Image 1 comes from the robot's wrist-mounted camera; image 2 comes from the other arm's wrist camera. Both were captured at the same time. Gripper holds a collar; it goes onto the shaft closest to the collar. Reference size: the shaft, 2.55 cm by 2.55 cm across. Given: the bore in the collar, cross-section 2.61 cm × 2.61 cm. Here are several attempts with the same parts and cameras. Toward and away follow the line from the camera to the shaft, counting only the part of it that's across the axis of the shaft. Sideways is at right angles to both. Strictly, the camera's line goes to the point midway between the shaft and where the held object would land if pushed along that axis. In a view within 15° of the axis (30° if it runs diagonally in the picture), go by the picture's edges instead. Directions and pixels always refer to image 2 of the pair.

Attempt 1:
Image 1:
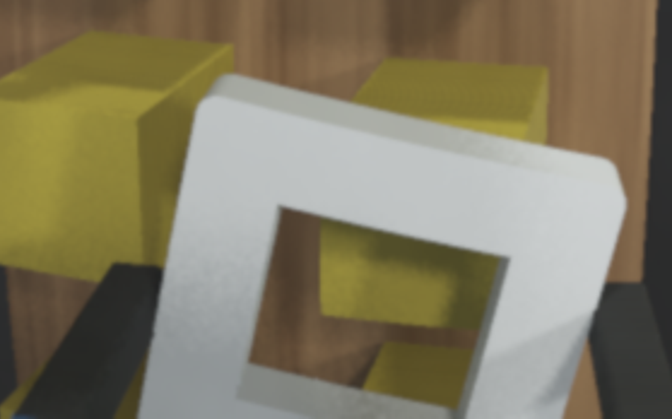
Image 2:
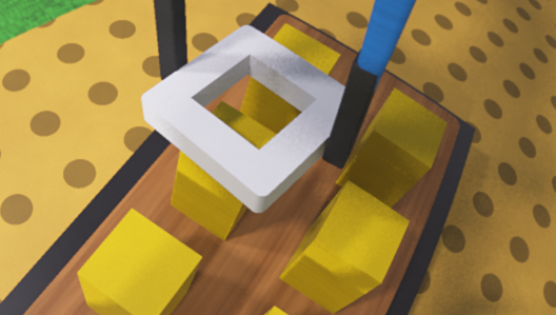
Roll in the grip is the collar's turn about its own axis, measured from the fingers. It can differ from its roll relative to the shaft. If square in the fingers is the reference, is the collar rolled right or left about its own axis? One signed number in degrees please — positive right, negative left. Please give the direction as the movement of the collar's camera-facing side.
-12

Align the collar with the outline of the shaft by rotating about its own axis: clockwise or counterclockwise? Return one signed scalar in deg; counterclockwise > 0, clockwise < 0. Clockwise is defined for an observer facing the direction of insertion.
12

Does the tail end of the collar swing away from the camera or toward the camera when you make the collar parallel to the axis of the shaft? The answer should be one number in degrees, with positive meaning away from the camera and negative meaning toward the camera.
-2

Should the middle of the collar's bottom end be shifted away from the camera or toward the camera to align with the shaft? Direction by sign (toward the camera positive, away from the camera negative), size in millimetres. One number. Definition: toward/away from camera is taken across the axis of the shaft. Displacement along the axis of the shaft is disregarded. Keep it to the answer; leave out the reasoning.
1.2
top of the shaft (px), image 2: (234, 144)
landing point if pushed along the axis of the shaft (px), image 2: (242, 144)

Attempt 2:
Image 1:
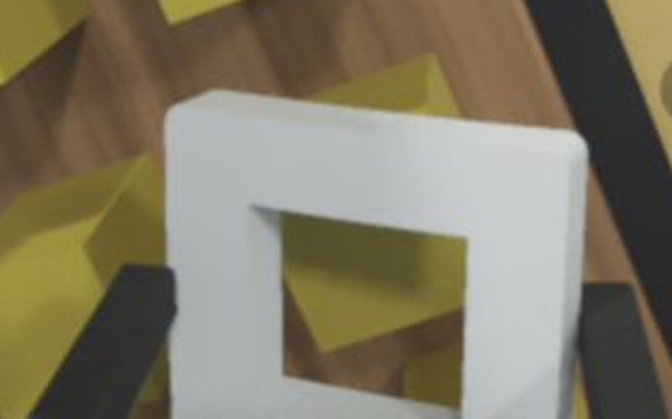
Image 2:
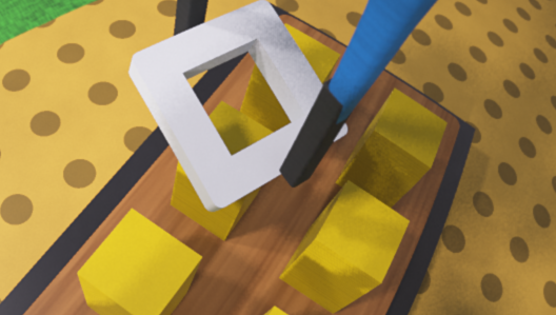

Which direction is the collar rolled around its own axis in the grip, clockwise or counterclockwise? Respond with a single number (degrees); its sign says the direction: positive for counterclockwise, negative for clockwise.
-1

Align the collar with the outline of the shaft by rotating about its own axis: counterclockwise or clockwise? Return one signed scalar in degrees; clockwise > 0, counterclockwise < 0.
-23

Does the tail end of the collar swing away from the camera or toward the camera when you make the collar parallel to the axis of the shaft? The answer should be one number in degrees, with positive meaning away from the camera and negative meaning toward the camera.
14

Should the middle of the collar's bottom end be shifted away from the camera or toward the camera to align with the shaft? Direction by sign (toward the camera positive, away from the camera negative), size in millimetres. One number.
0.1
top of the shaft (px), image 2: (234, 144)
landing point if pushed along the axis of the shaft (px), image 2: (224, 141)

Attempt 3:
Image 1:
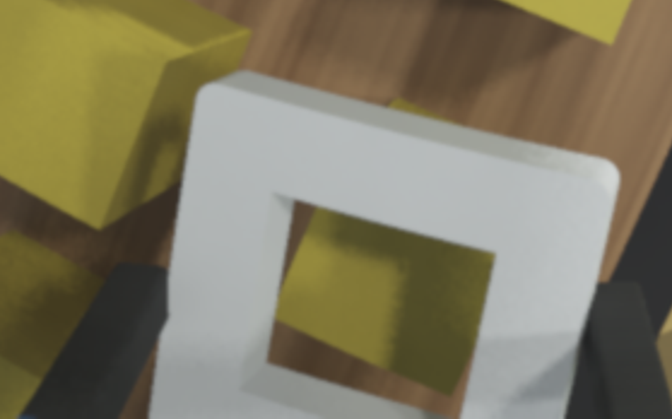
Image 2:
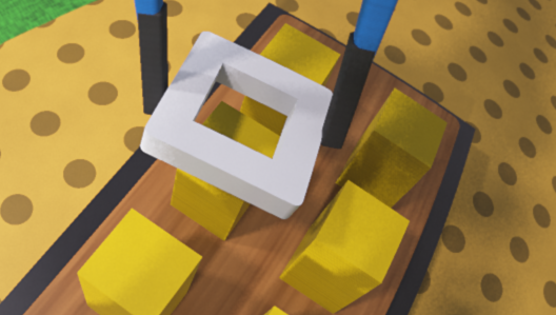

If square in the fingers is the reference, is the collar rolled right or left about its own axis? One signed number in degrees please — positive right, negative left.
-10

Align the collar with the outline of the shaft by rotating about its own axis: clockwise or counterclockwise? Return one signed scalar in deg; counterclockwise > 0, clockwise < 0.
-11

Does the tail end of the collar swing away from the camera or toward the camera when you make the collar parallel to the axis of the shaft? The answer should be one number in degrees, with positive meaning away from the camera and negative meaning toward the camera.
-4

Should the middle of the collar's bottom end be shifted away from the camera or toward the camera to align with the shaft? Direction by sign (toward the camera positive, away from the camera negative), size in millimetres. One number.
0.2
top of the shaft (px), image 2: (234, 144)
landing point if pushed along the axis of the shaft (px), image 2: (233, 144)

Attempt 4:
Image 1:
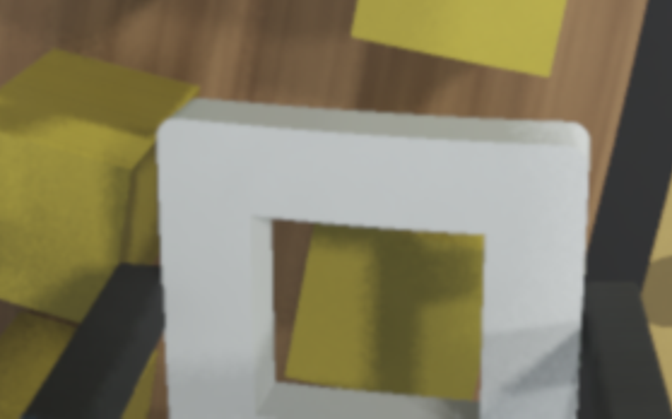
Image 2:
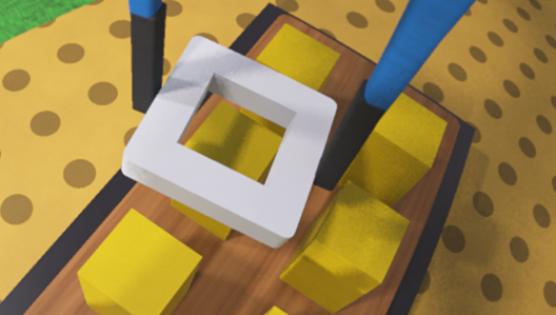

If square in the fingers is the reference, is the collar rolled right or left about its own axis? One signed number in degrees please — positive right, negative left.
0

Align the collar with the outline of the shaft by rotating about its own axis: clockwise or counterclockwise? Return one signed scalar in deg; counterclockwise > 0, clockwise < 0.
-10

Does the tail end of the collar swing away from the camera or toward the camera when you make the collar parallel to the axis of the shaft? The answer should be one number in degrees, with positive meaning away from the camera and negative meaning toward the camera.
1

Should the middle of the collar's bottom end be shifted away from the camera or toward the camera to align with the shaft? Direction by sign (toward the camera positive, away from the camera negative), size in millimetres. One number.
-11.4
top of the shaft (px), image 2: (234, 144)
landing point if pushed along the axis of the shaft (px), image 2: (221, 172)

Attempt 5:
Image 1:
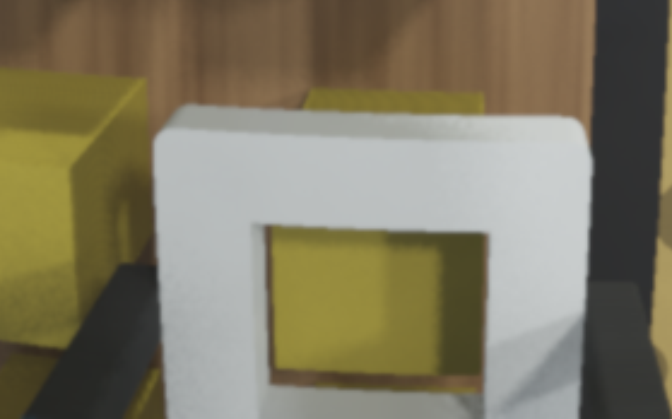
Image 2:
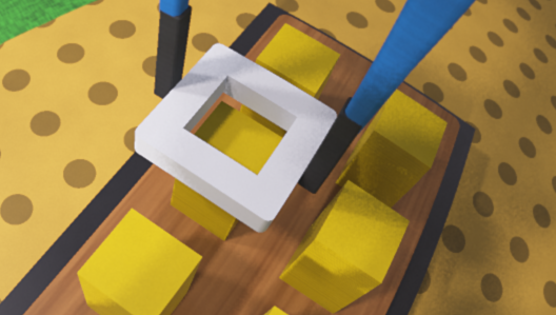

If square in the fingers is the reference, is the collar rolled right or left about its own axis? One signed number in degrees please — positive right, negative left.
0

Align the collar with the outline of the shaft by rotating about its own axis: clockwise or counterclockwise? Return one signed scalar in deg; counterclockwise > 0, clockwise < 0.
0

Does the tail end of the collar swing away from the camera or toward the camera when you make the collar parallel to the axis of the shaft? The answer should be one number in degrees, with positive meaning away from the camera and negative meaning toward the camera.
0

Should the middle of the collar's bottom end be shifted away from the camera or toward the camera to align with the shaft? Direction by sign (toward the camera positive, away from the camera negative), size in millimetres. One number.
0.0
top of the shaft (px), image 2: (234, 144)
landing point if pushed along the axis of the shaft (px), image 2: (234, 144)

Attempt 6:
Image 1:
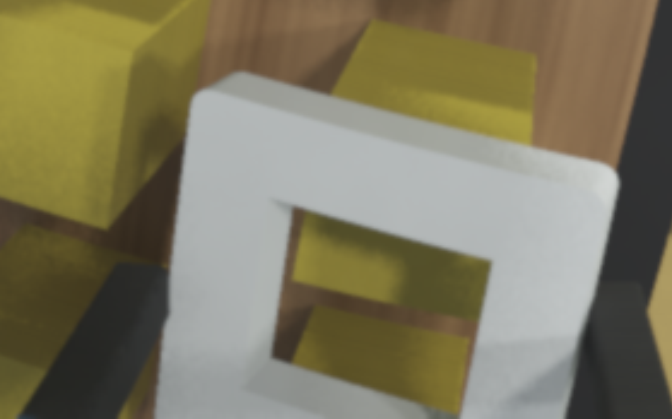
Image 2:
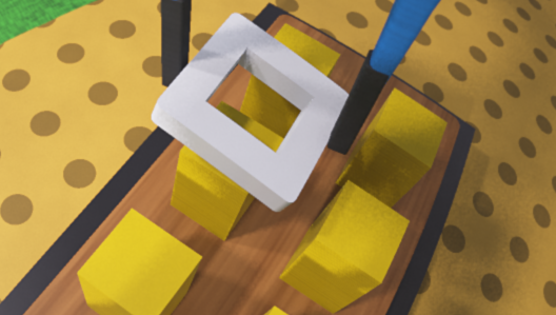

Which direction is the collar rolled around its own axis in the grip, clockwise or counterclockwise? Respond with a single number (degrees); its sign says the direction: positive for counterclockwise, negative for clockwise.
-9

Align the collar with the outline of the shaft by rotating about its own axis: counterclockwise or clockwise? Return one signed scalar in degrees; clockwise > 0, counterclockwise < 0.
2

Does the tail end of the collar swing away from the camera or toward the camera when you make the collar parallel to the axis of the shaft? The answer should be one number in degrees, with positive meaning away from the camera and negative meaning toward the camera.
3

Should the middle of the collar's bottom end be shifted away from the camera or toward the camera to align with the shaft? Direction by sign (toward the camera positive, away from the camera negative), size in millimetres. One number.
6.1
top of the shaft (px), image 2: (234, 144)
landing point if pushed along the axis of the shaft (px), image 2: (244, 132)
